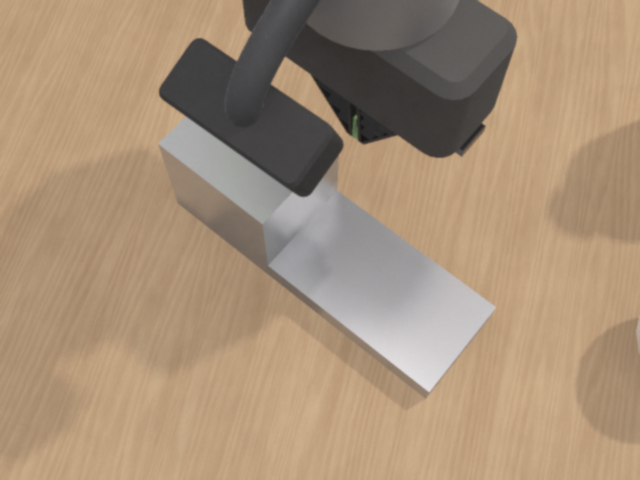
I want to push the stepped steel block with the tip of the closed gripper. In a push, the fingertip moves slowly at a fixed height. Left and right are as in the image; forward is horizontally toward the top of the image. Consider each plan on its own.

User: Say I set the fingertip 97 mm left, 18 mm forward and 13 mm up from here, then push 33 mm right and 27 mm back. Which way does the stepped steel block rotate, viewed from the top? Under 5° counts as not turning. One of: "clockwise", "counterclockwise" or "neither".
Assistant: neither

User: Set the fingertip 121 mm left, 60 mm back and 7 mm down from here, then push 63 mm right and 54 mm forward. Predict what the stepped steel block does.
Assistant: It slides, and turns clockwise by about 20° (seen from above).

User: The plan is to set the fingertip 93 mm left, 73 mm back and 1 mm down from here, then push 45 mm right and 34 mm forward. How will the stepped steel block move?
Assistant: It slides along with almost no turn.

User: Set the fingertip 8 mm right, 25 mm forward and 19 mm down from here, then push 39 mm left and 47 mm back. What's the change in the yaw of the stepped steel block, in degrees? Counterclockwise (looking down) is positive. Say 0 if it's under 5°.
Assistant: 0

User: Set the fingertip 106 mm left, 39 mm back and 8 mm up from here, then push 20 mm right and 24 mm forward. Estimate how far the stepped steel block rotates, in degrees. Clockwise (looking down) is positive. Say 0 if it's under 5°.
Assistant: 8

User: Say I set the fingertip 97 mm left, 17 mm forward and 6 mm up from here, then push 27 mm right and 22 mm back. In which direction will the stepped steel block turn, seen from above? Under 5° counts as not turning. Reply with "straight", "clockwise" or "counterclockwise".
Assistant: straight
